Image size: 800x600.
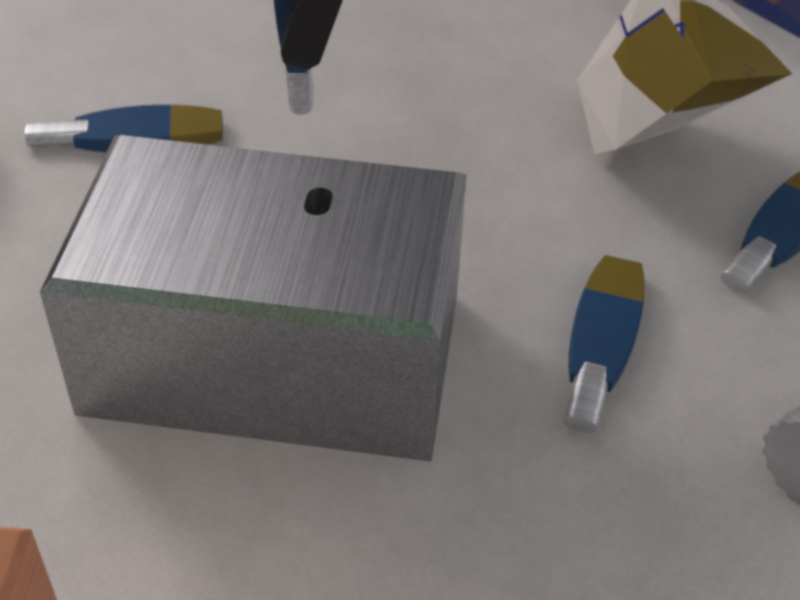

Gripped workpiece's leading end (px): [301, 99]
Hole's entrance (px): [318, 201]
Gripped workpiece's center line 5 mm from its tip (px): [299, 76]
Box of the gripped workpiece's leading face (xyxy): [288, 83, 313, 115]
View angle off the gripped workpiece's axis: 40°
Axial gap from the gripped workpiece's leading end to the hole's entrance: 28 mm
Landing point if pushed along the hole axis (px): [307, 237]
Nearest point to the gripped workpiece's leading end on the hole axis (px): [313, 64]
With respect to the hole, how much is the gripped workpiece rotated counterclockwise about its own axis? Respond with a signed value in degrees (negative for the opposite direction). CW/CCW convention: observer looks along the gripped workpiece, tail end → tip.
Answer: 9
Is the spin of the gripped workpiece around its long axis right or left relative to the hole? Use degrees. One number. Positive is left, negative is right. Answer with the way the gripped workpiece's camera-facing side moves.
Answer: -9
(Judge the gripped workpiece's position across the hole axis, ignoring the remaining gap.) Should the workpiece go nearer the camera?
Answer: No
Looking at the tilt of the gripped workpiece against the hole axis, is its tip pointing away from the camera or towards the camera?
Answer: Away
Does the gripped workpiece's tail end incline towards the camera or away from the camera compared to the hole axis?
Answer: Towards
